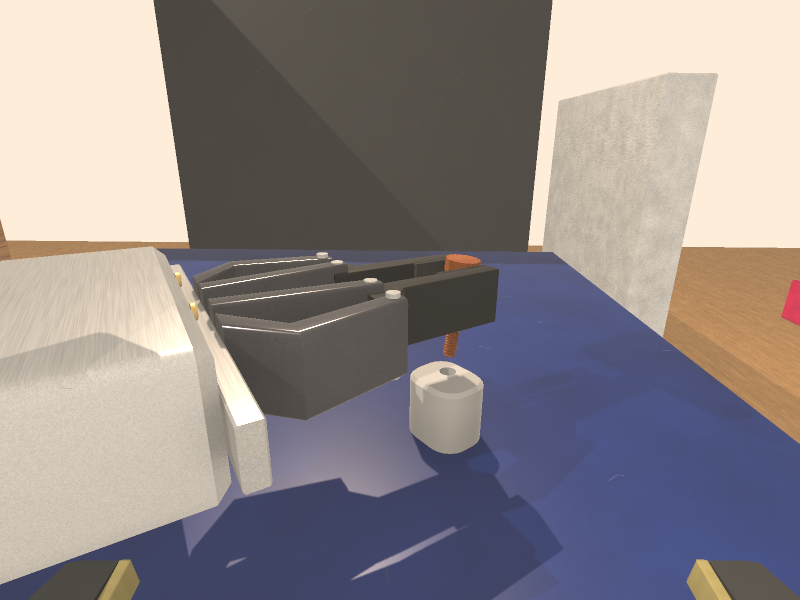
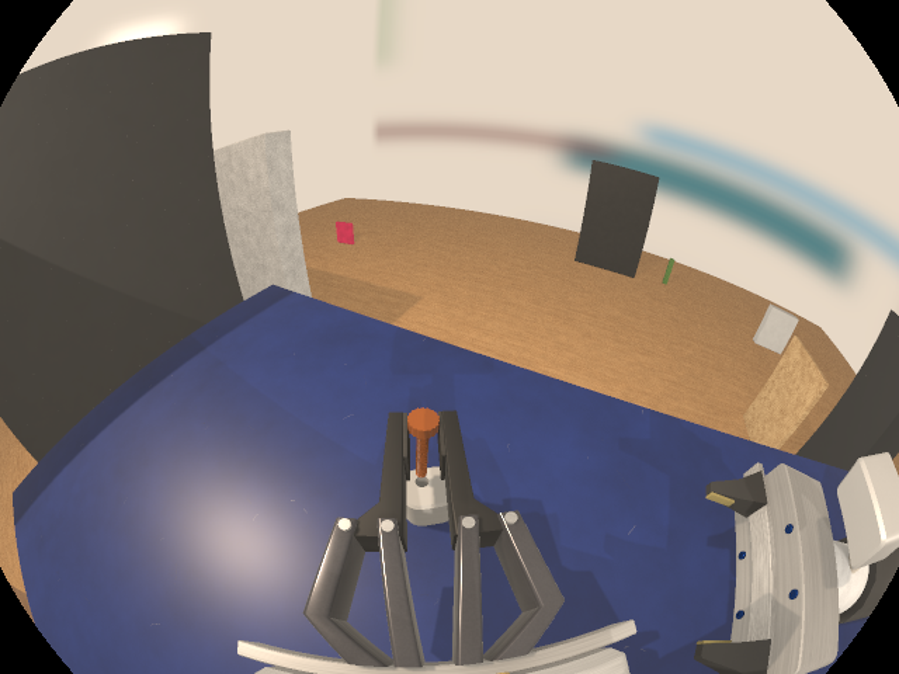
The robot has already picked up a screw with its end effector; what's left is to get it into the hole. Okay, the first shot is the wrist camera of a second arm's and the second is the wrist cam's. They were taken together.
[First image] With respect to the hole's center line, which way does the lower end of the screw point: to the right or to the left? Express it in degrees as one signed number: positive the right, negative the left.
-5
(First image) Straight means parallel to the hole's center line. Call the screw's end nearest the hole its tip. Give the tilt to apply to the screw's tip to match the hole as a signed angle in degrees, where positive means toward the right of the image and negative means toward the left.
+5°
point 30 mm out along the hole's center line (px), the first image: (450, 308)
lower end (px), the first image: (449, 354)
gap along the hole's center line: 8.1 mm
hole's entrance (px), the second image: (422, 481)
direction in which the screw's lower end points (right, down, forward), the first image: [-0.10, 0.94, 0.34]
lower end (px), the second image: (421, 473)
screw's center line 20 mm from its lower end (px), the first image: (455, 312)
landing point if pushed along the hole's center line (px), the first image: (448, 370)
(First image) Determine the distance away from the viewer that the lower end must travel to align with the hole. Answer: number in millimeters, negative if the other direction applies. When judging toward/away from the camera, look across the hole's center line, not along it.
-0.4
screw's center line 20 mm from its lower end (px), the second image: (422, 451)
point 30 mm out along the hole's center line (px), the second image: (420, 452)
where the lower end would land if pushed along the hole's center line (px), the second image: (421, 480)
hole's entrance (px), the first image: (447, 371)
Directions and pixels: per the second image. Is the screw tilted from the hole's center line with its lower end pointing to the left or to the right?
left
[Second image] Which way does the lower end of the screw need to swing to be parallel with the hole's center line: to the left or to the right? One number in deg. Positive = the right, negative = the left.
3
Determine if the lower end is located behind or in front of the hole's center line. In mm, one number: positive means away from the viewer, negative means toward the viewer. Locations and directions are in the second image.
0.6
